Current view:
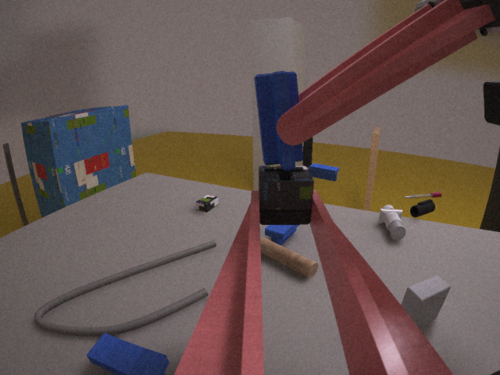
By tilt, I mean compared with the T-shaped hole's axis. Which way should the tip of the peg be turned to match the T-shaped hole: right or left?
Left
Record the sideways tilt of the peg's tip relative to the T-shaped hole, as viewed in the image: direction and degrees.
Right, 6°
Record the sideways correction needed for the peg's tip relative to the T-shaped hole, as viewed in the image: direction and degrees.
Left, 6°
